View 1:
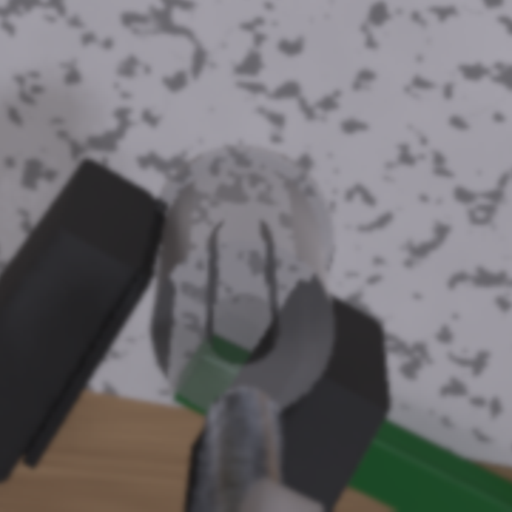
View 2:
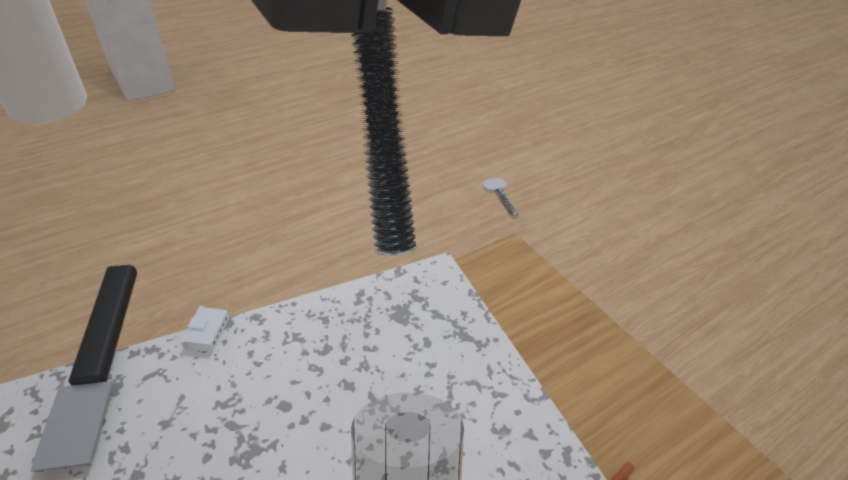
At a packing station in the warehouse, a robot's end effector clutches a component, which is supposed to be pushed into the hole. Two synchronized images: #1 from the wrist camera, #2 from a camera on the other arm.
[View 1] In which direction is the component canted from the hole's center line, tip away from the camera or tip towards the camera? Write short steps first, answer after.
Tip at (244, 426)
10 mm back along its center line: (239, 475)
If it were straight, that would be at (245, 496)
The difference has a component of 19.9 px towards the camera
At about 14.27 px/mm, that's 19.9 / 14.27 = 1.4 mm
Its rear end leans asin(1.4 / 10) = 8° that way, so its tip points away from the camera
Answer: away
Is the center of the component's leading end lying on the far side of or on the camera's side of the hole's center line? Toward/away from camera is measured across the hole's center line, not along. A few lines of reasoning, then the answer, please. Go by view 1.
View 1: tip at (244, 426), hole at (242, 329)
View 2: tip at (395, 250), hole at (407, 426)
Let g be the gap along the axis, d the offset away from view 1's camera, and s the offset to the right in view 1
s ≈ 0.0 mm
In view 1 it looks 6.8 mm out along the axis: 0.39 g + 0.92 d = 6.8
In view 2 it looks 22.8 mm out along the axis: 0.78 g - 0.54 d + 0.32 s = 22.8
Solving: g = 26.6 mm, d = -3.9 mm
Answer: camera's side
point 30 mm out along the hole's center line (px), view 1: (245, 500)
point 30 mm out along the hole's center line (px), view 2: (409, 235)
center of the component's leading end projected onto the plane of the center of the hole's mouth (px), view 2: (395, 412)
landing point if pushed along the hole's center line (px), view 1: (242, 288)
